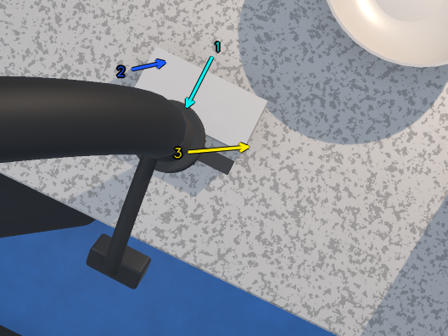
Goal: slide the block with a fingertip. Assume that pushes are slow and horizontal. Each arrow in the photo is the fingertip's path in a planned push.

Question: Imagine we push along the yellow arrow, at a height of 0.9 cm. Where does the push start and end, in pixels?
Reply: From (189, 151) to (247, 146)

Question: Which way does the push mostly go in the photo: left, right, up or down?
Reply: right

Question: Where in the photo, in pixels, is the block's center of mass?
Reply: (199, 100)

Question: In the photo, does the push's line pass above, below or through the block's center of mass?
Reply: Below it

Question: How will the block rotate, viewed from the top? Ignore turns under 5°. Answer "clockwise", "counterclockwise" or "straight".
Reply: counterclockwise
